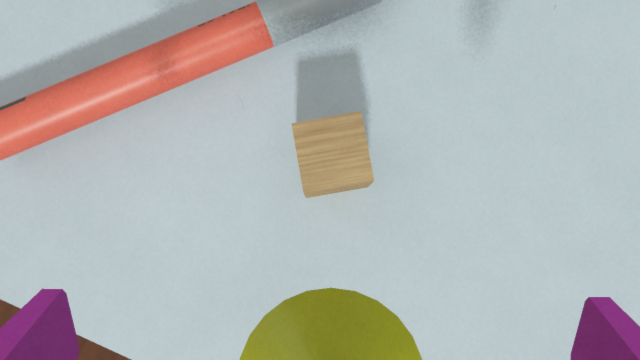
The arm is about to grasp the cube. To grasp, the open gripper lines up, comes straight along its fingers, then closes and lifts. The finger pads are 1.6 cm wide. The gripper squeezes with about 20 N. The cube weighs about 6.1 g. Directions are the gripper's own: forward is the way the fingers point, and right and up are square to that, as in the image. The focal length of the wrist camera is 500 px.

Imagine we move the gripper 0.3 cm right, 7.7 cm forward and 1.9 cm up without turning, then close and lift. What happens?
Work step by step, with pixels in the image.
Open fingertips: [182, 112] and [487, 116]
Their height above the table: 1.6 cm
Way in: clear.
The fingers overlap it by 1.1 cm from their tips.
Width at the pads: 2.3 cm
Once gripped, the pads press on it about 5° from head-on.
Weight: about 6.1 g
Center of mass: [332, 157]
The pads can hold that.
Answer: It's held firmly, and lifts cleanly.
